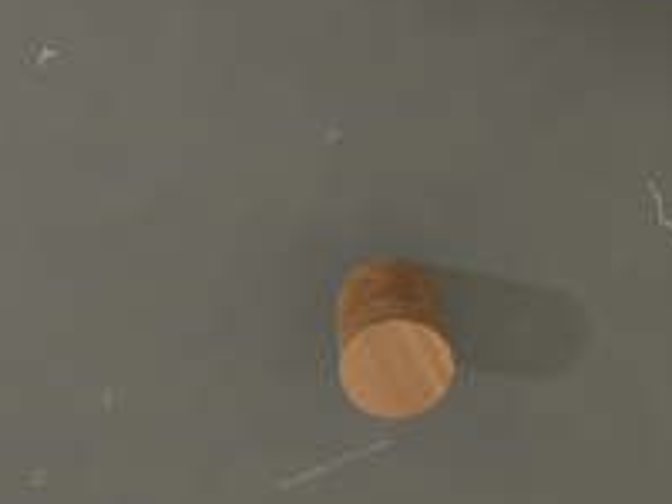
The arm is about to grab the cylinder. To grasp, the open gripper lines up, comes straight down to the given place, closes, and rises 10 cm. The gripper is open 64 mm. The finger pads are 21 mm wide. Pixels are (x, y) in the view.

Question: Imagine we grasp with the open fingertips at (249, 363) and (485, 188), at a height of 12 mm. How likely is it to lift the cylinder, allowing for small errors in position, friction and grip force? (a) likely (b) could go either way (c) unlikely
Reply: b
